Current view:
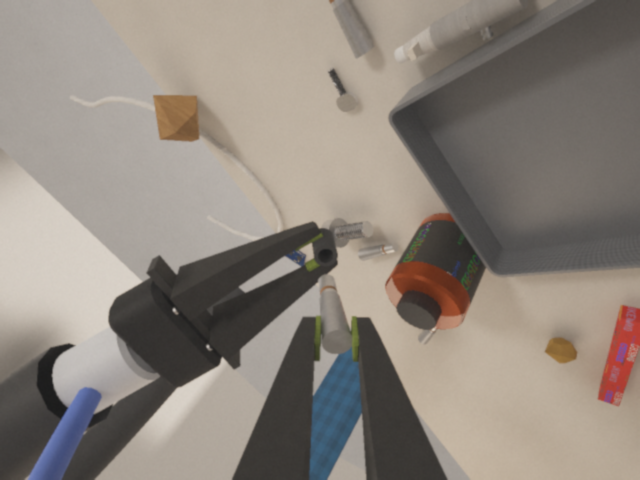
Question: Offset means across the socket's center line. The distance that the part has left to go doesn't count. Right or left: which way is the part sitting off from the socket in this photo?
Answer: left
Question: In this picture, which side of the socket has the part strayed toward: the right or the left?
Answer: It has strayed toward the left.
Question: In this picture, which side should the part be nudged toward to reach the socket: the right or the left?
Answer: It should be nudged toward the right.
